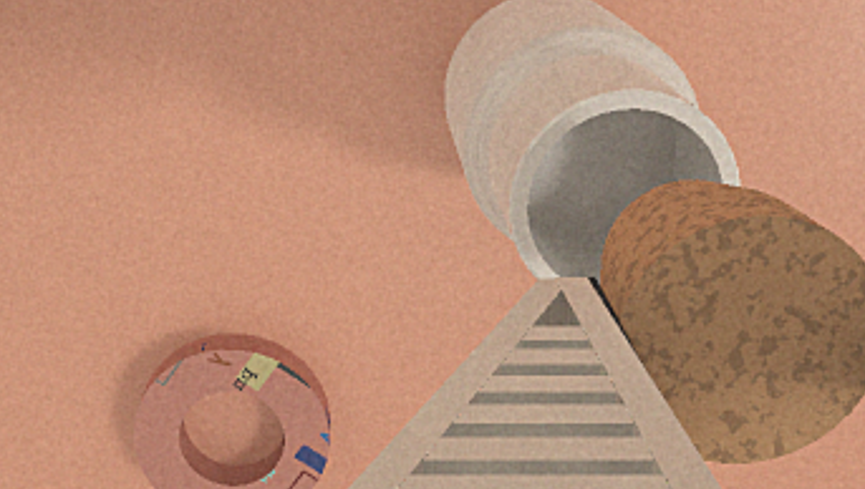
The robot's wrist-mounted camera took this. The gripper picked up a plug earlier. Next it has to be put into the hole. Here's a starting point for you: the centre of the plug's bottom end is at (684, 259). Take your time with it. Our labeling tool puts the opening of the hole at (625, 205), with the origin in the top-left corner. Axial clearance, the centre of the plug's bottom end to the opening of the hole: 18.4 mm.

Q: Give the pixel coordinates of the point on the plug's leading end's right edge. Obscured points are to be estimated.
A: (767, 259)

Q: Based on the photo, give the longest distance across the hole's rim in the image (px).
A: 200

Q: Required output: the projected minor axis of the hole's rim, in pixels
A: 181

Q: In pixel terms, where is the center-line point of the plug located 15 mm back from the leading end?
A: (725, 313)

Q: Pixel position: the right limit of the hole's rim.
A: (722, 205)

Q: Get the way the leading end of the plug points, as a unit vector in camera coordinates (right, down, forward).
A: [0.00, -0.35, 0.94]

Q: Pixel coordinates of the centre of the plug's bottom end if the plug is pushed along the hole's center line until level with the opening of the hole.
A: (645, 208)

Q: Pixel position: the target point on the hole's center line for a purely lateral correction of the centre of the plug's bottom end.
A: (661, 255)

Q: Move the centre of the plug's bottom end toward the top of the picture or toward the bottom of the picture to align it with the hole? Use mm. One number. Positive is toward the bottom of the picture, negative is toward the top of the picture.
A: -0.4

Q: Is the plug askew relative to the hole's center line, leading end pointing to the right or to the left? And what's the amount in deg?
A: 0 deg

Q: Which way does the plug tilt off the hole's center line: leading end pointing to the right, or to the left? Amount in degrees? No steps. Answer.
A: 0 deg

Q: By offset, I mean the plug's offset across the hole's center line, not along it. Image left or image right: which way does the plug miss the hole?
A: Image right

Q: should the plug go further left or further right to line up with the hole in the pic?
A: further left

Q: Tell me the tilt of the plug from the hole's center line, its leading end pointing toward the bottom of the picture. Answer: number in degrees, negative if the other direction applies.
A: 0
